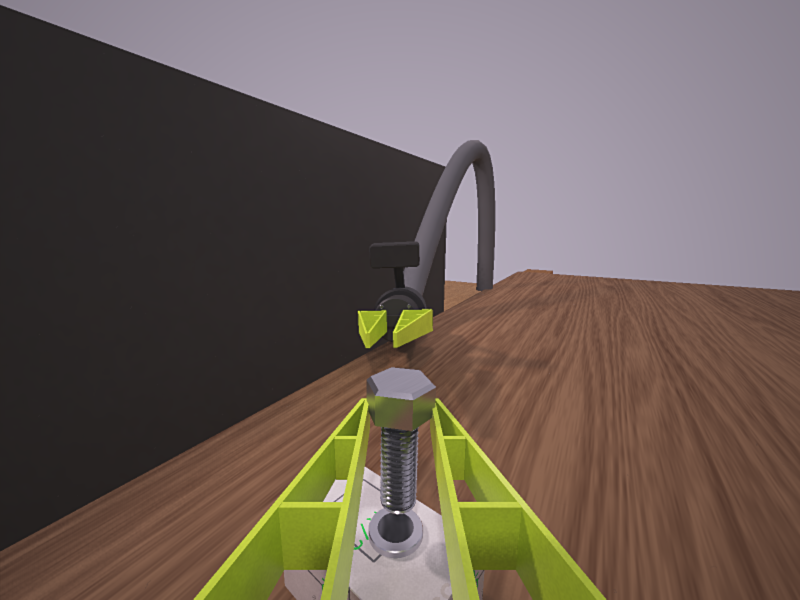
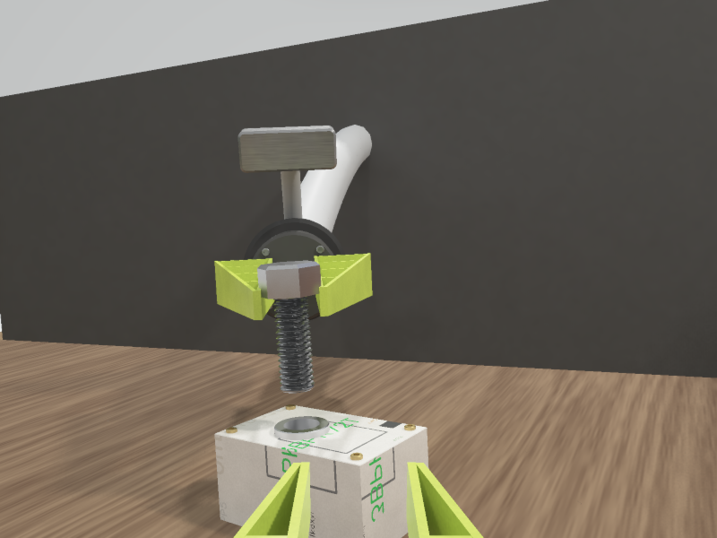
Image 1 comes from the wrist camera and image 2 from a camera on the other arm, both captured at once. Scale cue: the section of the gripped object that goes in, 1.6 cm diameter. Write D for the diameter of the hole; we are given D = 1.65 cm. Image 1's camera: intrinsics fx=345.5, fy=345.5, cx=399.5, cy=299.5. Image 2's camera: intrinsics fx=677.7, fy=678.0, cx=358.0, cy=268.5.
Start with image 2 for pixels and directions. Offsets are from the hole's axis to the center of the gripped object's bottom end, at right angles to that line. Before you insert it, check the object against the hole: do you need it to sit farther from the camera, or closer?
Closer

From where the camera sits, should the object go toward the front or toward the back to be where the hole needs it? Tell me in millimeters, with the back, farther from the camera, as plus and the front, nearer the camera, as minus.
-2.2 mm

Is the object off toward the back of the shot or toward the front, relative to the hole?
Toward the back

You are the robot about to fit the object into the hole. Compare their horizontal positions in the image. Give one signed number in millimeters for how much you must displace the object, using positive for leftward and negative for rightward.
-1.0 mm

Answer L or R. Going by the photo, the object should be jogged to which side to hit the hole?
R
